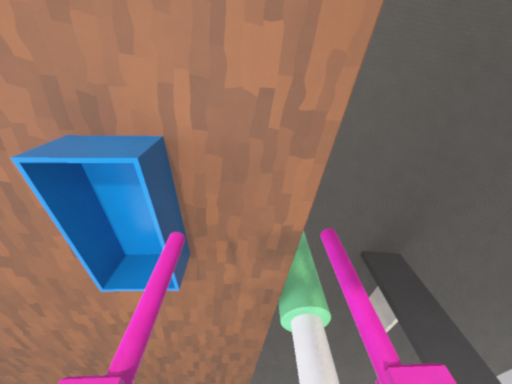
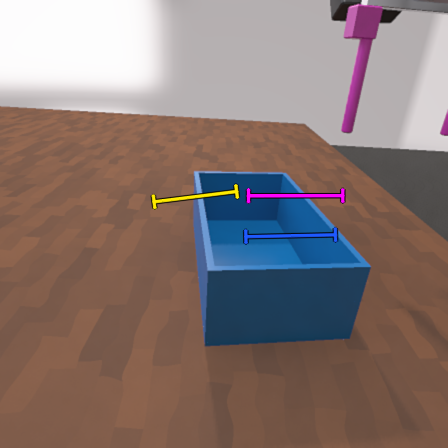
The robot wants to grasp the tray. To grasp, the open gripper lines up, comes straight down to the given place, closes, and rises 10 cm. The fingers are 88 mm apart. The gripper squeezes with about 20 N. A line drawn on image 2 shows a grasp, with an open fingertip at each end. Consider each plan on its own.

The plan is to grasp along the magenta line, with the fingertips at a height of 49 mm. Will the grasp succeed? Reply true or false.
true

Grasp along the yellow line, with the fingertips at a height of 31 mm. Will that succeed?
No
